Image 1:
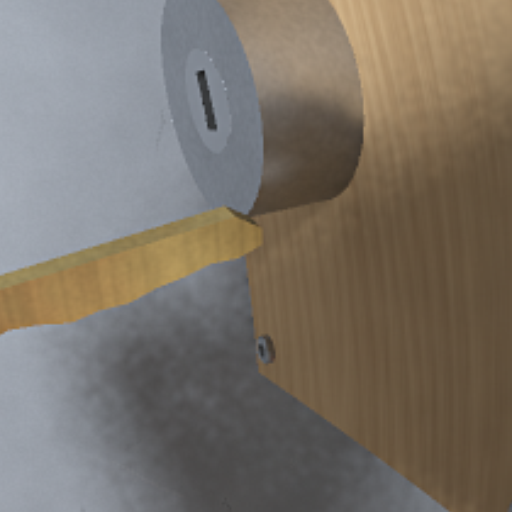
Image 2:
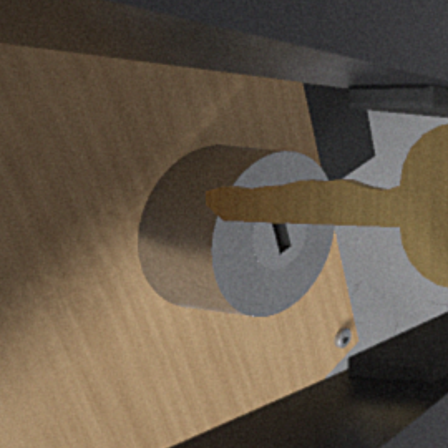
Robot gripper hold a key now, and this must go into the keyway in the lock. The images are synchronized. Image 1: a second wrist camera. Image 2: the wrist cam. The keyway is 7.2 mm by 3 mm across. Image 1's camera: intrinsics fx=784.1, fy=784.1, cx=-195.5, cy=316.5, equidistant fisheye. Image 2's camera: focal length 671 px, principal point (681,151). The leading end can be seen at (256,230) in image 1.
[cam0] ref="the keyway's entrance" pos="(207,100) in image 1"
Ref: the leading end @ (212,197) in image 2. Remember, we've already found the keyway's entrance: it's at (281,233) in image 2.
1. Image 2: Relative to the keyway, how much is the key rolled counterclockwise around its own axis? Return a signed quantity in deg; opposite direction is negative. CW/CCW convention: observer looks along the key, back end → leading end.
-23.4

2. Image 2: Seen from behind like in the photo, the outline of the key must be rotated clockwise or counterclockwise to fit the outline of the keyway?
counterclockwise
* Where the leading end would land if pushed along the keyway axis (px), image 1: (274,226)
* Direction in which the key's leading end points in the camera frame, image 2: [-0.98, -0.01, 0.17]
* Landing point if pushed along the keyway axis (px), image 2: (199,196)
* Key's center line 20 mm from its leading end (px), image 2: (333,201)

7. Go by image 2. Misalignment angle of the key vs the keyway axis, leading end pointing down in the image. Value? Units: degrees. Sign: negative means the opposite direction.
3.8

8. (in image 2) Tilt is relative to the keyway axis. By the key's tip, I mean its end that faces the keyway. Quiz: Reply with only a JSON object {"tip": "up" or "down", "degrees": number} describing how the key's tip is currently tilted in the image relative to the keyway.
{"tip": "down", "degrees": 3.8}

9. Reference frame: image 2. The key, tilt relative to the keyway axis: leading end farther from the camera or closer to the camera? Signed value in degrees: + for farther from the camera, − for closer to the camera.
2.3

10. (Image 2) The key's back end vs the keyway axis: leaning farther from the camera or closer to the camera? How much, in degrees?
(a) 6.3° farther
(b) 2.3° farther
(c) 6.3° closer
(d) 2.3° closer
d
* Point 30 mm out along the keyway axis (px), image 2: (441,251)
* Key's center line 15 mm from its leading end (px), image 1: (127,271)

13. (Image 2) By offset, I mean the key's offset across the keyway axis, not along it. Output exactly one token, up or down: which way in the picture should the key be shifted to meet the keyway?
down

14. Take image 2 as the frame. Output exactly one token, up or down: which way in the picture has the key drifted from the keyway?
up

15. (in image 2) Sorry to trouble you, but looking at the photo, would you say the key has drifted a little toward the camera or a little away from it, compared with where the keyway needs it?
toward

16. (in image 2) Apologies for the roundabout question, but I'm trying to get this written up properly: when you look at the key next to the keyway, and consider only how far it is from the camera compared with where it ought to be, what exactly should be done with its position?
Move it farther from the camera
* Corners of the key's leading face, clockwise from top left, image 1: (251,217), (261,228), (262,244), (251,233)
